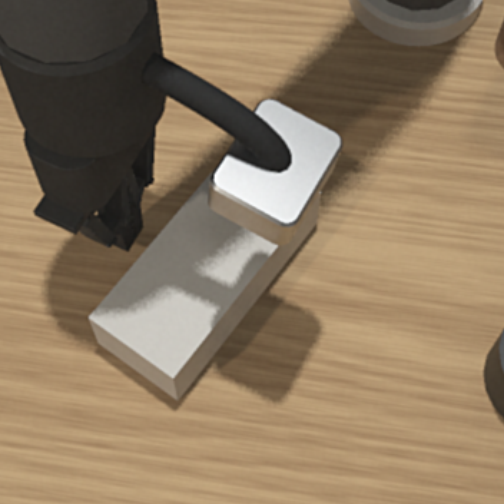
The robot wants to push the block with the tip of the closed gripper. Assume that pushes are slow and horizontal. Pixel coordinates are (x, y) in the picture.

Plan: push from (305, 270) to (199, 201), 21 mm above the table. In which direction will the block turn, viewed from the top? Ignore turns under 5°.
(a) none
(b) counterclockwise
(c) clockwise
b
